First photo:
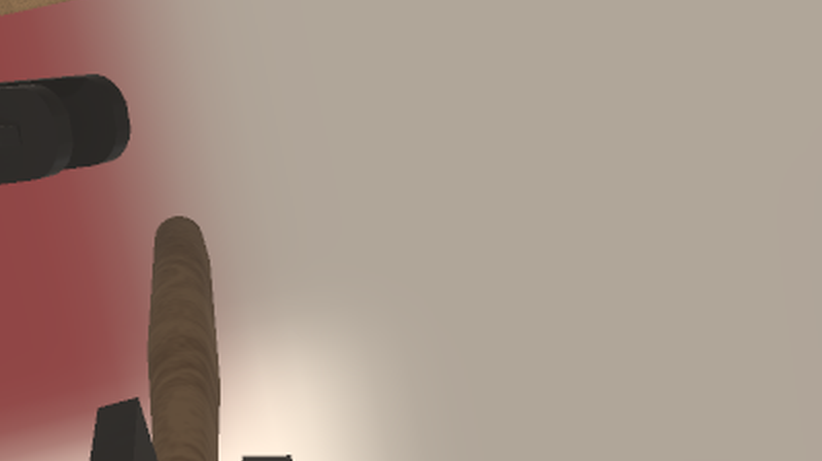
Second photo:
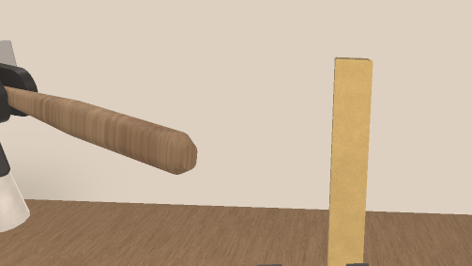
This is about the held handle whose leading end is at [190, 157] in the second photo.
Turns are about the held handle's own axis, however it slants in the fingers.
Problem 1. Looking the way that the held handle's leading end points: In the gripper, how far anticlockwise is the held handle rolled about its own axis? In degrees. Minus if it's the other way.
+14
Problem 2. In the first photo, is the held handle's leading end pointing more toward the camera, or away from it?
Away
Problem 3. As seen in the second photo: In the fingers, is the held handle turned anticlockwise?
No
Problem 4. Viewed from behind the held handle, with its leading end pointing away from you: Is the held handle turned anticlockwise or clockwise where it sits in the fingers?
Anticlockwise
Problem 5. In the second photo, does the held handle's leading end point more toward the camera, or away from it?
Toward
